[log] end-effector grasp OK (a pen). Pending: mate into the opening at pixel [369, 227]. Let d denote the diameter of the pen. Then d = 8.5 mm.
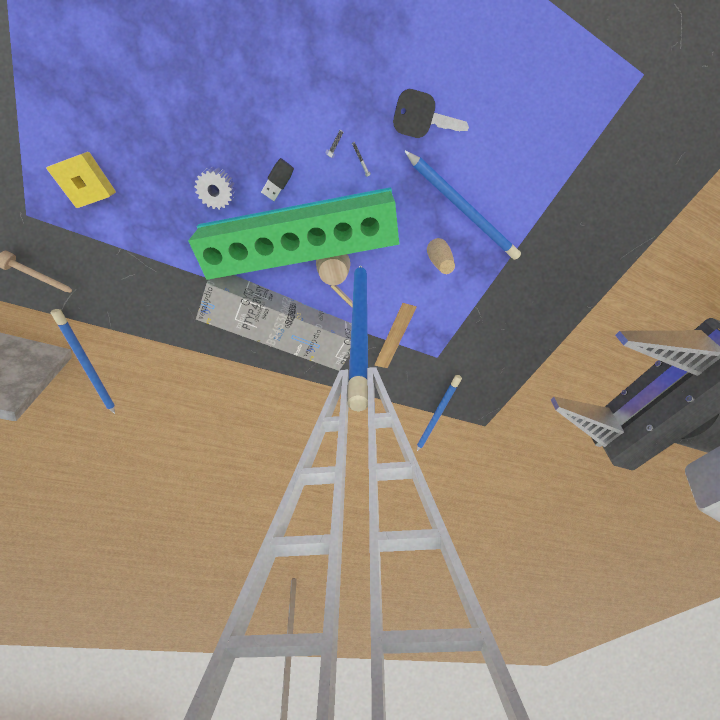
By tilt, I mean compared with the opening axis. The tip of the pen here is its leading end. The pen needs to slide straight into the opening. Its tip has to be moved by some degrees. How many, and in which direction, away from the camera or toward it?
3.3 degrees, toward the camera.
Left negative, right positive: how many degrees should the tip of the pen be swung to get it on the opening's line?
-3.3°
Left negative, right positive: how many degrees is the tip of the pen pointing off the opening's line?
3.3°
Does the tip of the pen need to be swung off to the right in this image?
No.
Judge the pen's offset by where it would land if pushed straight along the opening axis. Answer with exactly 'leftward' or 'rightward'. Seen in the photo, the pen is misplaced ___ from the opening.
leftward
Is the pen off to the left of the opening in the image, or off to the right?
It's off to the left.
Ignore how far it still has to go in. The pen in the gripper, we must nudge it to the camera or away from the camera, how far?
To the camera, 9.6 mm.
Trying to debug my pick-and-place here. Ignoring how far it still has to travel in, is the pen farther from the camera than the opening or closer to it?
Farther
